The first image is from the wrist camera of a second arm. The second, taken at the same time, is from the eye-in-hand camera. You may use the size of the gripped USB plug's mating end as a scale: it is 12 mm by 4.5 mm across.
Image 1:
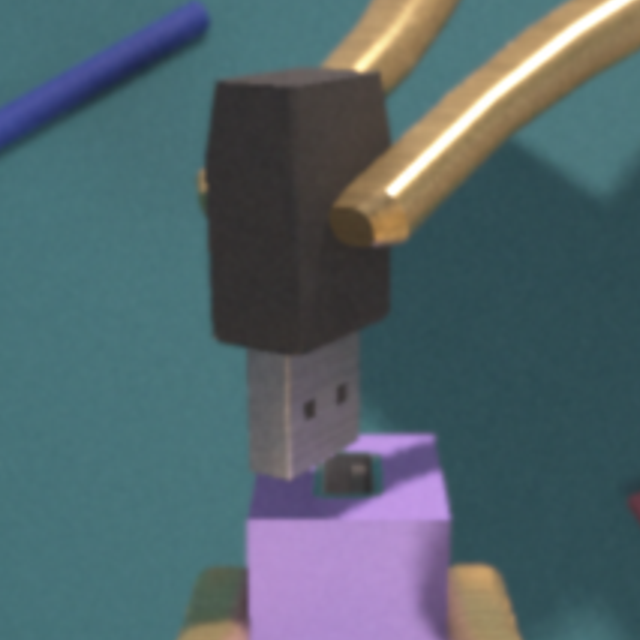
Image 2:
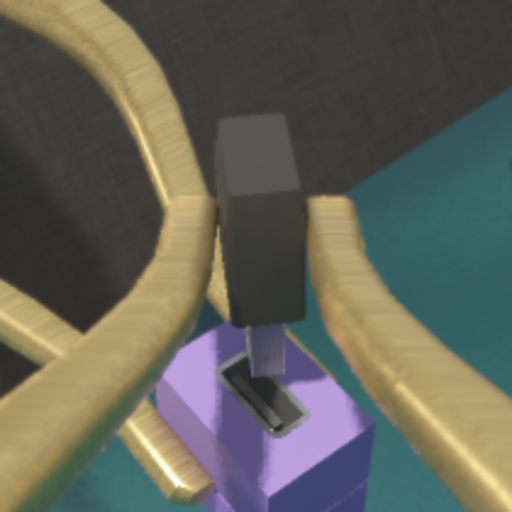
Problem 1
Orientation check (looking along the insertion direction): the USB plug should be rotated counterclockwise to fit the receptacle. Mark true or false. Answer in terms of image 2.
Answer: True
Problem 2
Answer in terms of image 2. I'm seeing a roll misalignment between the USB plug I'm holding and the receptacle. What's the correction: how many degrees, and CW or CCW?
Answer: 31.4° CCW
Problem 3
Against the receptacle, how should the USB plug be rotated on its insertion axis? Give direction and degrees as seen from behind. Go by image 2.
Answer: Anticlockwise 31.4°
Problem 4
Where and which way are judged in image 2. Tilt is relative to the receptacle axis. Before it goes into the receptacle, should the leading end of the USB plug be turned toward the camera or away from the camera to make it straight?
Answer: away
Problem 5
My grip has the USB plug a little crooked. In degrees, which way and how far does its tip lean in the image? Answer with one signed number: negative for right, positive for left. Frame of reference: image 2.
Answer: -1.5°
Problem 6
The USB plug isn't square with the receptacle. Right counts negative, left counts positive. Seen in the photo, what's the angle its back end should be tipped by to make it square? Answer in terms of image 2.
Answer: -1.5°
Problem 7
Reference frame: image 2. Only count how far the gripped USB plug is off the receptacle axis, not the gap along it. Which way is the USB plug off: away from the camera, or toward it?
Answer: away
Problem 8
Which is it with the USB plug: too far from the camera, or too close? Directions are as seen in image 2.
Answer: Too far from the camera, 6.1 mm.
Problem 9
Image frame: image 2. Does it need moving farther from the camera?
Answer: No.
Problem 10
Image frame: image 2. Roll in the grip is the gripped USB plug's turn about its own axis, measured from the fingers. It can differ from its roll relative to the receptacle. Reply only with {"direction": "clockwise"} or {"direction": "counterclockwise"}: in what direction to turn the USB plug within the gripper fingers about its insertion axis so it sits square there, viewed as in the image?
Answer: {"direction": "clockwise"}
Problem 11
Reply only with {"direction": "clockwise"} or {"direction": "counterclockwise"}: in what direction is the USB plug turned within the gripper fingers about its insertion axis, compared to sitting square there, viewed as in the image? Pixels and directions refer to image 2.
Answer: {"direction": "counterclockwise"}
